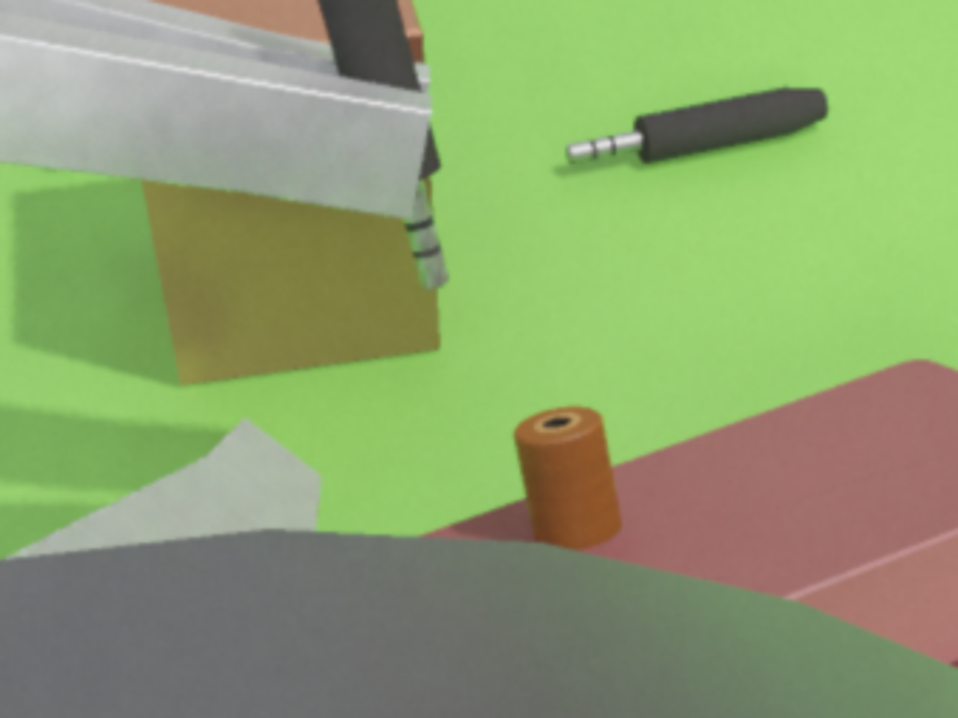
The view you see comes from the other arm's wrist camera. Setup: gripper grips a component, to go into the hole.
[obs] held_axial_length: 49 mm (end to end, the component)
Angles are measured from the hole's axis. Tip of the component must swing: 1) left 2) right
1

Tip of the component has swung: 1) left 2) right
2

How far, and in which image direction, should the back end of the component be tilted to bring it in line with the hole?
3° to the right

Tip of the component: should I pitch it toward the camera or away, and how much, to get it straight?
Toward, 3°

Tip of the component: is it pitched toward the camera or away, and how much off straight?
Away, 3°

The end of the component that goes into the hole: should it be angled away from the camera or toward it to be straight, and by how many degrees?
Toward the camera, 3°

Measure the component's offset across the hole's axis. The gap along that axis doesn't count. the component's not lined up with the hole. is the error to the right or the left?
to the left

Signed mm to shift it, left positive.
-11.0 mm
